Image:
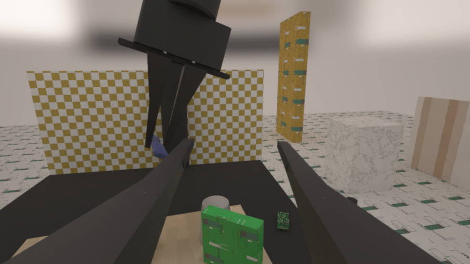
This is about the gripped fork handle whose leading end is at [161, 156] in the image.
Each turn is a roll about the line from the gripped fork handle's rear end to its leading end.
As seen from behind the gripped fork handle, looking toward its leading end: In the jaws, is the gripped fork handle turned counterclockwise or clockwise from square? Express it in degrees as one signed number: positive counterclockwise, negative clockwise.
14.1
